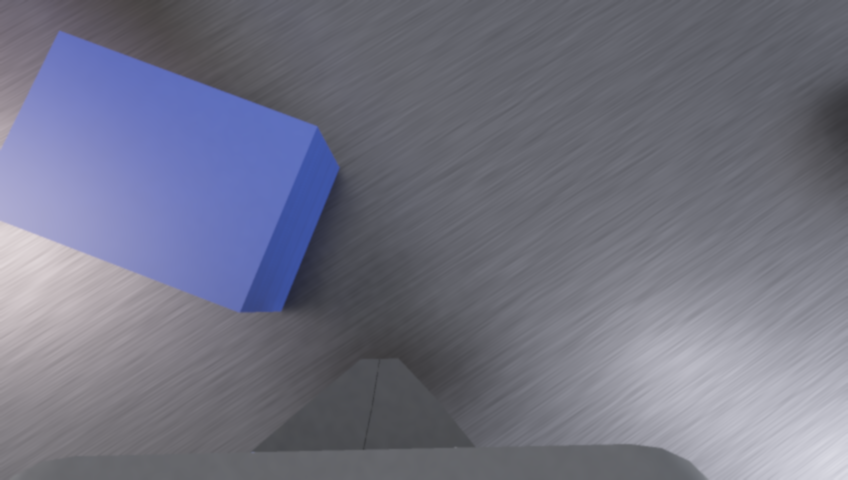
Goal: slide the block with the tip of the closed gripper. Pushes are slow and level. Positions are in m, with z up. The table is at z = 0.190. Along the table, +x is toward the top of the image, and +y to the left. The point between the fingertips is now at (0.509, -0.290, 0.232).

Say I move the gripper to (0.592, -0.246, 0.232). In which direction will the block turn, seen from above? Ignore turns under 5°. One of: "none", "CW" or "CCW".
CCW

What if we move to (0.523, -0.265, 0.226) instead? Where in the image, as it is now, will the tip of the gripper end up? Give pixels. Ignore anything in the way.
(300, 332)
